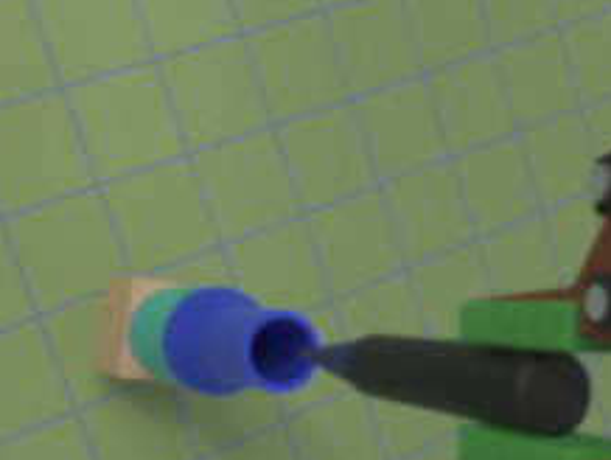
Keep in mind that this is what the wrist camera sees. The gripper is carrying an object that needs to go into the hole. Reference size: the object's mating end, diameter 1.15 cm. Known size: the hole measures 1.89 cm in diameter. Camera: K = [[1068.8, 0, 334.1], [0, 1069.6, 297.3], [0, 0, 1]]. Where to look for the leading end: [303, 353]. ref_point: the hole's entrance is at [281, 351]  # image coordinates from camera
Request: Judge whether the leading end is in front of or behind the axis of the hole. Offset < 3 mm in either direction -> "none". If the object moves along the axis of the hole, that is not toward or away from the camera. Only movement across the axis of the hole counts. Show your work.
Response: Leading end at [303, 353], hole at [281, 351]
Gap along the axis ≈ 33.0 mm
Pushed straight in, it lands at [265, 347]
Its miss has a component of 17.2 px toward the viewer
Scale that way ≈ 3.45 px/mm
Offset = 17.2 / 3.45 = 5.0 mm
So: In front
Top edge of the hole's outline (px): [287, 318]
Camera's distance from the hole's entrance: 29.7 cm
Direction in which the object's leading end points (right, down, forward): [-0.35, 0.00, 0.94]
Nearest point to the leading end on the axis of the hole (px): [321, 358]
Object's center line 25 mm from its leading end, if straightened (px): [338, 359]
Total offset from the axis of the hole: 5.0 mm
